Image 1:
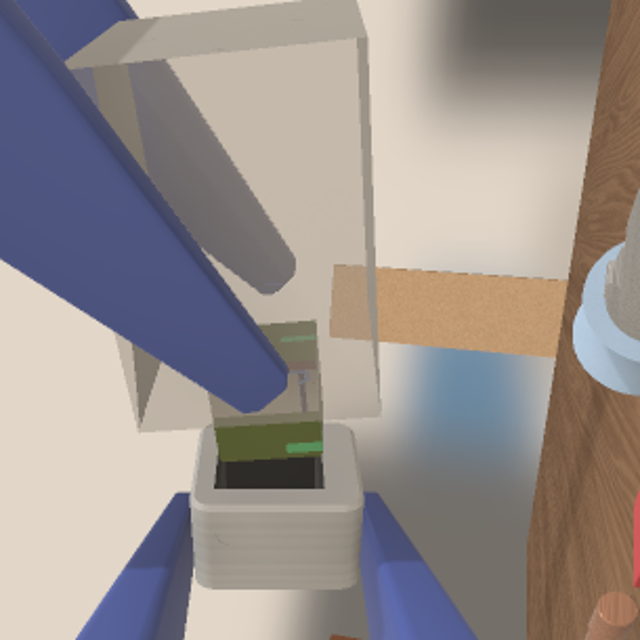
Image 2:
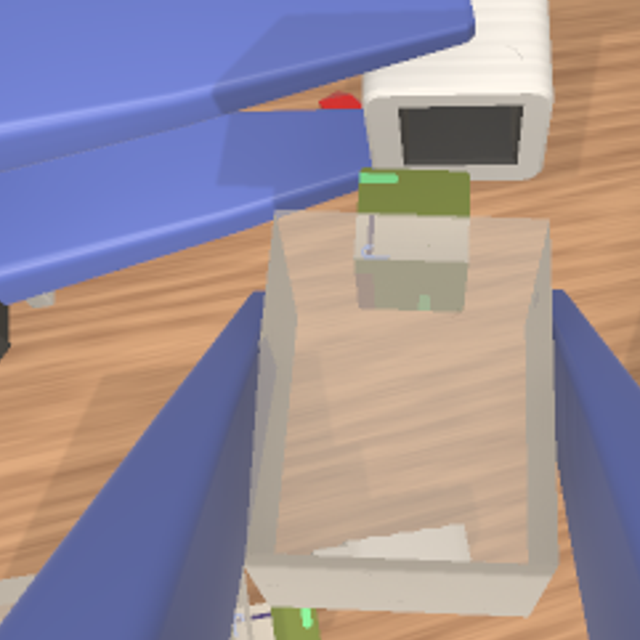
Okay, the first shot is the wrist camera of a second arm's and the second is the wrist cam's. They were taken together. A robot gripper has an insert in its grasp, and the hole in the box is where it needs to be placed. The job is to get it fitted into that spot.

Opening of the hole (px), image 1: (269, 459)
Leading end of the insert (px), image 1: (273, 432)
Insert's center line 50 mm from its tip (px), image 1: (243, 190)
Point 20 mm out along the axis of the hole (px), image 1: (269, 380)
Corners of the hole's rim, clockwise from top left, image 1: (224, 434), (316, 434), (319, 486), (218, 486)
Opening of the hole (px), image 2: (460, 137)
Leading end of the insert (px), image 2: (414, 197)
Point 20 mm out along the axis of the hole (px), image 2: (462, 228)
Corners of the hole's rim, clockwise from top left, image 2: (403, 110), (518, 107), (512, 162), (408, 164)
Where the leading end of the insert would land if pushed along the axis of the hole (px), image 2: (414, 140)
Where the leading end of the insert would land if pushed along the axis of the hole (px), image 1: (273, 482)

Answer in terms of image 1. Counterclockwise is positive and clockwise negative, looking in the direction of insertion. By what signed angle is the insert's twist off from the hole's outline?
-2°

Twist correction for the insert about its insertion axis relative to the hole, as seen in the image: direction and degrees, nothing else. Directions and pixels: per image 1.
counterclockwise 2°

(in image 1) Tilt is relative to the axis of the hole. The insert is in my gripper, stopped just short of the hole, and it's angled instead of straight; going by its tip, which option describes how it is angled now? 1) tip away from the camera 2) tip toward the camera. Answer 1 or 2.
1

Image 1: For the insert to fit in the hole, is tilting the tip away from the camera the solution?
No

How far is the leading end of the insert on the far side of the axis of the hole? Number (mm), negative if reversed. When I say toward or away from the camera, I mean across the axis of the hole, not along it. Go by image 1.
-9

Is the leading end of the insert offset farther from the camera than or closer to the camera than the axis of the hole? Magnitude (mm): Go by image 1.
Closer, 9 mm

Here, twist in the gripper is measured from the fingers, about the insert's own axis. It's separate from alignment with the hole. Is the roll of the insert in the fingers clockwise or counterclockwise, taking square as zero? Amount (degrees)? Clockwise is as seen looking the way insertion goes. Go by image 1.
0°

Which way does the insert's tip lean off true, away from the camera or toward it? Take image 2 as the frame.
Away

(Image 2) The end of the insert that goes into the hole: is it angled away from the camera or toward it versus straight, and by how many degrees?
Away from the camera, 6°
